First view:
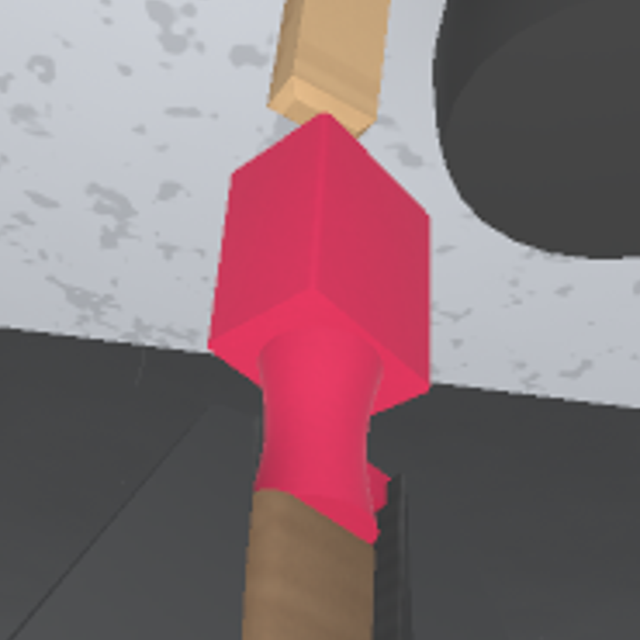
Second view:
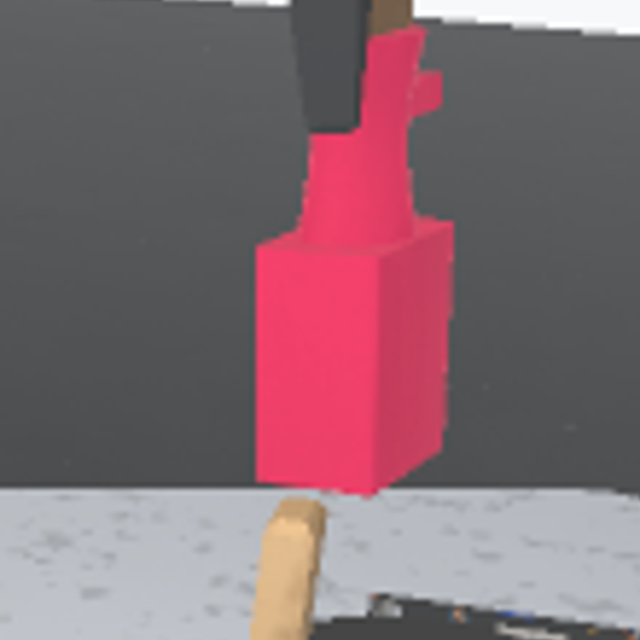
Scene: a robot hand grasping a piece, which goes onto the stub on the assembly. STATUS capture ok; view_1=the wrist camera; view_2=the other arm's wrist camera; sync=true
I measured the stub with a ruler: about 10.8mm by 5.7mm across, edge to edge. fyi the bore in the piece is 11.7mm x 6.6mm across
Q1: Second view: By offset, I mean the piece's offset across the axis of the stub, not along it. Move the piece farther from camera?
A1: No
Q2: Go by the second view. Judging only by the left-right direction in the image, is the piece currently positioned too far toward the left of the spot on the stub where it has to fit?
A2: No
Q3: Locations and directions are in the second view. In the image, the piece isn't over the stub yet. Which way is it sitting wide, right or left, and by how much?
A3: Right, 5.2 mm
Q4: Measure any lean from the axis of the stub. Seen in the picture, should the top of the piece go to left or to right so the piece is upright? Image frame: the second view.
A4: right
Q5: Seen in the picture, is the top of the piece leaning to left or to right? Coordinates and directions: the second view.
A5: left
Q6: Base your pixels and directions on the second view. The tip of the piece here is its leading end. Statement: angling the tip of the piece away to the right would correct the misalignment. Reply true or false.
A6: false
